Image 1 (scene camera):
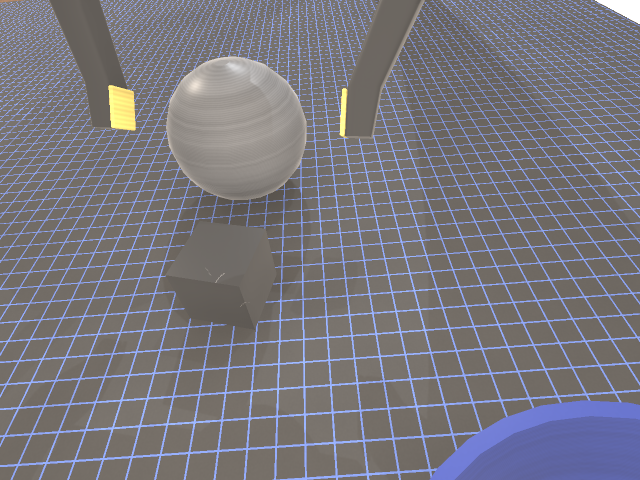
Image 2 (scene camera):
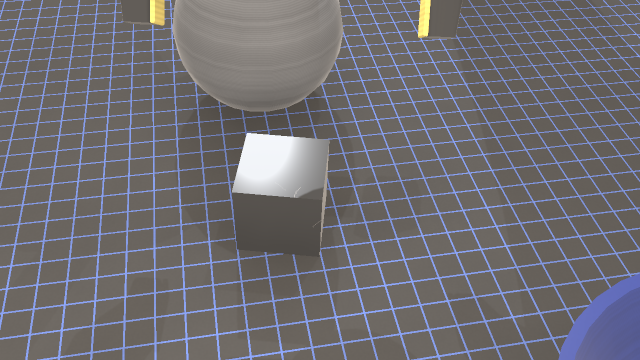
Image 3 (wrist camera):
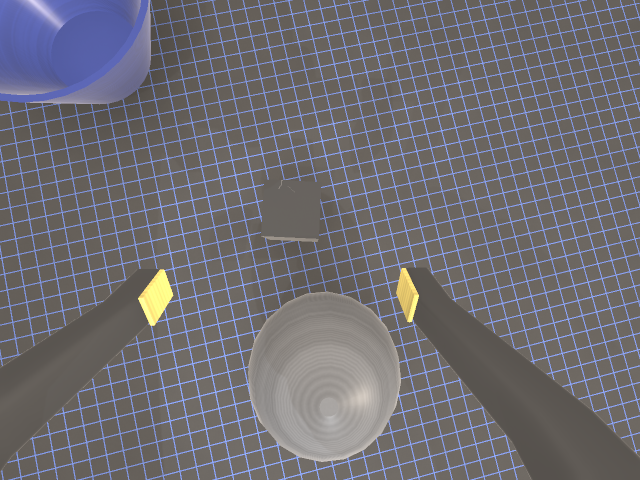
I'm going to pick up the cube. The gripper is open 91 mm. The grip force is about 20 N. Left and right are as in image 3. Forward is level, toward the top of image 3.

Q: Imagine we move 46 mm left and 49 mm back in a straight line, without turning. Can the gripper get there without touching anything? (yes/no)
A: no
